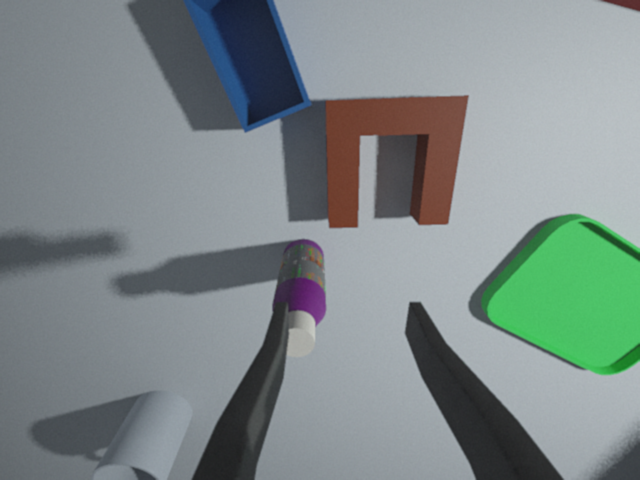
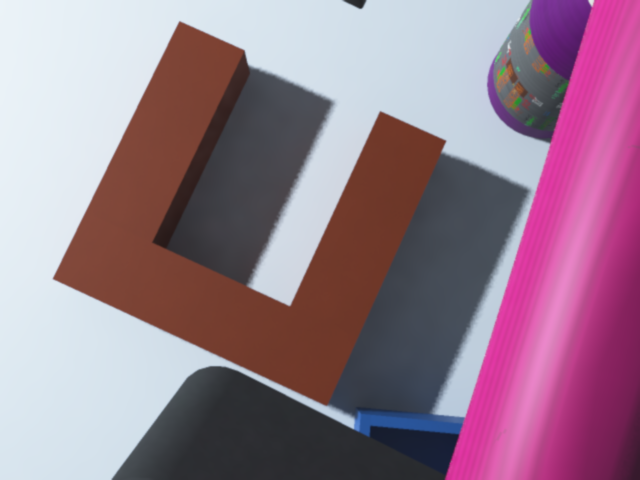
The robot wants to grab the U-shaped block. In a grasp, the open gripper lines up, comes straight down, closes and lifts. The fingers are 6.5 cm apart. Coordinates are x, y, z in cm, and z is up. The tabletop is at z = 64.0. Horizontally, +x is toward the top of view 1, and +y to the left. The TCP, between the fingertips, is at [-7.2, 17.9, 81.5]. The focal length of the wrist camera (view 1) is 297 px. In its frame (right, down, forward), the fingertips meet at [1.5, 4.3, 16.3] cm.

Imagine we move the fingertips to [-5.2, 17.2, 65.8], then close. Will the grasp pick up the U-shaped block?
Yes

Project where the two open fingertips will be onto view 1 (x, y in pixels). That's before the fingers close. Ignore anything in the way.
[308, 199] and [372, 199]
